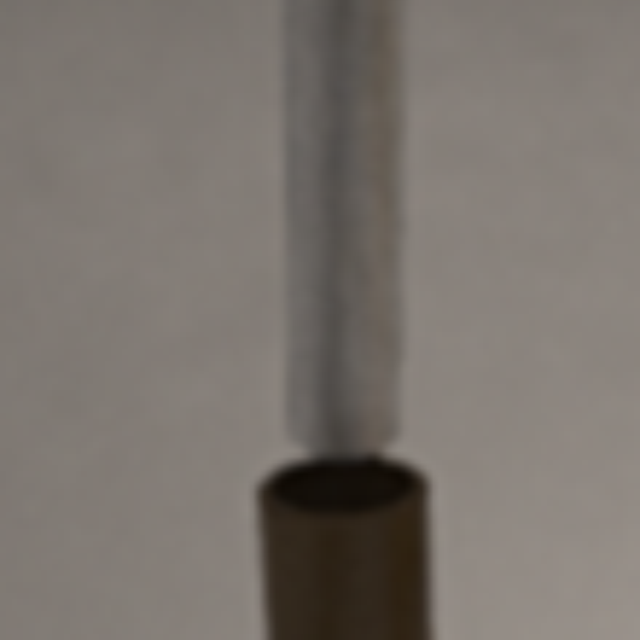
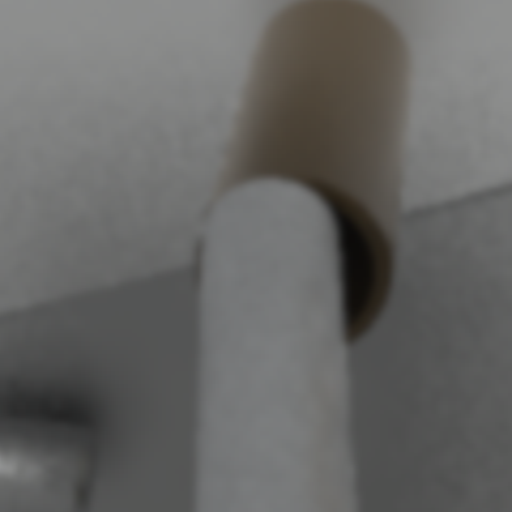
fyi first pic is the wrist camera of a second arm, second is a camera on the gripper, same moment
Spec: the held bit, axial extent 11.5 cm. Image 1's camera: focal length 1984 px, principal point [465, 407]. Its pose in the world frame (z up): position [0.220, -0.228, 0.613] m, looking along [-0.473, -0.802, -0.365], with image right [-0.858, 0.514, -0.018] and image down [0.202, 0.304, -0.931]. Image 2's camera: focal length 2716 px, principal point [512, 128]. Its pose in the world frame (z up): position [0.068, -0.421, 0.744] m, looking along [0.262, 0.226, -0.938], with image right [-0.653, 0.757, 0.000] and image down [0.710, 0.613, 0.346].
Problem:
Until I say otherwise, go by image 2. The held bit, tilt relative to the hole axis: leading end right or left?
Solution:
left
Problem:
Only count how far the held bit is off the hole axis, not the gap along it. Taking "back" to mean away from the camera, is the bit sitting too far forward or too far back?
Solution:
too far forward
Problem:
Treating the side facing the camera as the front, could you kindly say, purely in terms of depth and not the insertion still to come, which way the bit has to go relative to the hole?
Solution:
Toward the back
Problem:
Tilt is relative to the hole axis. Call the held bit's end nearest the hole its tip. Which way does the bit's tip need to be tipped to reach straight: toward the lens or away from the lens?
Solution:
Away from the lens, by 4.7°.
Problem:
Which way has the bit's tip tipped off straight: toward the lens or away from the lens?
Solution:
Toward the lens, by 4.7°.
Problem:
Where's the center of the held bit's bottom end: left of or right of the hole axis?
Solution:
left
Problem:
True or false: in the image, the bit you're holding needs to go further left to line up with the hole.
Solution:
False
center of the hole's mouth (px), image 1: [343, 484]
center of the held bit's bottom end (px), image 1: [343, 438]
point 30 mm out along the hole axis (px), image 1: [329, 164]
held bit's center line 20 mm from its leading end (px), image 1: [345, 241]
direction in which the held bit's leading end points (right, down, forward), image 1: [-0.04, 0.88, 0.48]
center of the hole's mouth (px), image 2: [293, 271]
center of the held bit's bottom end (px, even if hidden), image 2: [269, 232]
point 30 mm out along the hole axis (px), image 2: [261, 438]
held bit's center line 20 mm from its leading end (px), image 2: [272, 362]
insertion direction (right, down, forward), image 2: [0.00, -0.35, 0.94]
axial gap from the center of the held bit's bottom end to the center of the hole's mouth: 3 mm
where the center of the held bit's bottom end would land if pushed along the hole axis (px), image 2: [272, 220]
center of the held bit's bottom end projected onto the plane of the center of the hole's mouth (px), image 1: [344, 464]
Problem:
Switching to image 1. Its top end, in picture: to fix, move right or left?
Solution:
left
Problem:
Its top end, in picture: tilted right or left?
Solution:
right
